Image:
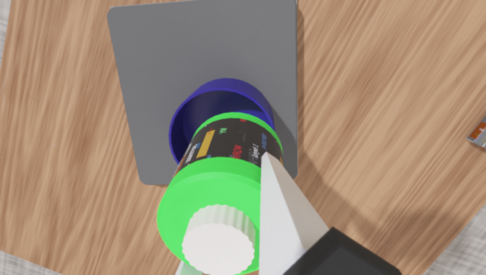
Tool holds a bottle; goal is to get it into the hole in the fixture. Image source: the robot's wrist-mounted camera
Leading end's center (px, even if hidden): (236, 154)
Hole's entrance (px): (221, 141)
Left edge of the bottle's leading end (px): (194, 143)
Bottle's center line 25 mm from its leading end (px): (232, 174)
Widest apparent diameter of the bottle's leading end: 86 px
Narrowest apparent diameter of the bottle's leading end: 74 px
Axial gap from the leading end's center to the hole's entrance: 5.7 mm
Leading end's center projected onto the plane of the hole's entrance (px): (236, 151)

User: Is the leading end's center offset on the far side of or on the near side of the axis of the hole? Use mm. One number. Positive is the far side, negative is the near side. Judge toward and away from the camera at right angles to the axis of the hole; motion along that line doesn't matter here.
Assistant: 4.0

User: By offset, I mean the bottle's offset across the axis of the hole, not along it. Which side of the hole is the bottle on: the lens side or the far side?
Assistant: the far side

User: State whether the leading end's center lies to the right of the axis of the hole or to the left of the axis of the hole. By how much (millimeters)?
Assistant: 12.1 mm right

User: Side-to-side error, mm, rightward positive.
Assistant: 12.1 mm

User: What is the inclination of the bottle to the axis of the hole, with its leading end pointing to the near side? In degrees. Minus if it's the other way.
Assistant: 6.3

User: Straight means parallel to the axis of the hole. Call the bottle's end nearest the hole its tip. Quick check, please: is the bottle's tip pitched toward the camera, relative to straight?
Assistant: Yes
